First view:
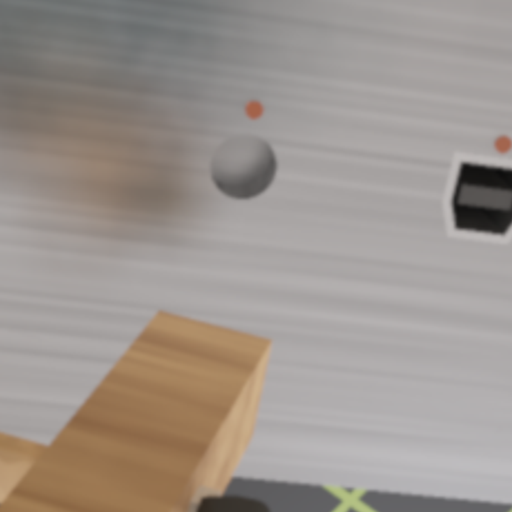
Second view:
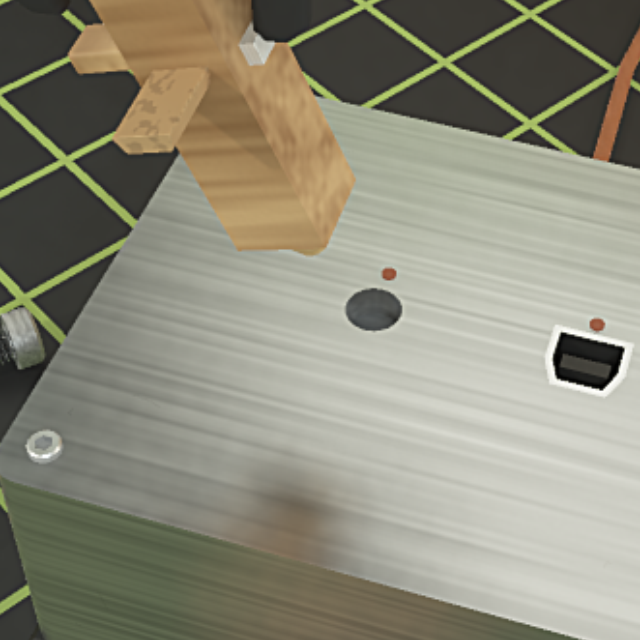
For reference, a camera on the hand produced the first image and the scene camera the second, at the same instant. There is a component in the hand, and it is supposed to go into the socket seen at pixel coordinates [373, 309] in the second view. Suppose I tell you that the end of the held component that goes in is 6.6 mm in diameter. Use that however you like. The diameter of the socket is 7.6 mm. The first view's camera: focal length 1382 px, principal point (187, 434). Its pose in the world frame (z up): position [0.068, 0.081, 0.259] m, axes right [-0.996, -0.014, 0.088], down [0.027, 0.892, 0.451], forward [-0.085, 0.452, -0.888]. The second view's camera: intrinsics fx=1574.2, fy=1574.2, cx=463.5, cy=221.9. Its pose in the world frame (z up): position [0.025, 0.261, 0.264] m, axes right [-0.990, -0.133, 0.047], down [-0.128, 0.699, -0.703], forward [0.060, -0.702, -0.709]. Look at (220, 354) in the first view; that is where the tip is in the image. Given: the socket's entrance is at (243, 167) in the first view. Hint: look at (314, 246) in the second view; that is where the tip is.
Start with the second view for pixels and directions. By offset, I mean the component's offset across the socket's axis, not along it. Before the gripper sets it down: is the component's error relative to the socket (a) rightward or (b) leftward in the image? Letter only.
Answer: b
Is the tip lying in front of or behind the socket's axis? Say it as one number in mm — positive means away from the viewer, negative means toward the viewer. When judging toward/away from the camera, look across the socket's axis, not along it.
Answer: -11.2
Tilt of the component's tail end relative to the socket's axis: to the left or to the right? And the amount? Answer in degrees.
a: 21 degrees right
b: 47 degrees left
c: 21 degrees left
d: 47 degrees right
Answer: c
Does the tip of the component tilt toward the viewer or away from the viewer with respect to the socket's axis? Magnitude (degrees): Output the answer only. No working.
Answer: Toward, 4 degrees
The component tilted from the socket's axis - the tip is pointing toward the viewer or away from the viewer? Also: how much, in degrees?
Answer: Toward, 4 degrees
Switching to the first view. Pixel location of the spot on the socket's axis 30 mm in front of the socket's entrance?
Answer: (283, 256)
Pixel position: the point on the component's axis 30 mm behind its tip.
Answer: (126, 494)
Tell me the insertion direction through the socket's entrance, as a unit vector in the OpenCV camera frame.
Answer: [-0.09, -0.45, 0.89]
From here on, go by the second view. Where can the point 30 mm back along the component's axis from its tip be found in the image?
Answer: (206, 48)
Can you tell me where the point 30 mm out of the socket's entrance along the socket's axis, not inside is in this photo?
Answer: (375, 142)
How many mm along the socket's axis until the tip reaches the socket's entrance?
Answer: 23.9 mm
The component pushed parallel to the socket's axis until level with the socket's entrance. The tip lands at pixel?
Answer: (318, 376)
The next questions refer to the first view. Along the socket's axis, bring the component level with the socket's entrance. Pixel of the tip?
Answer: (197, 272)
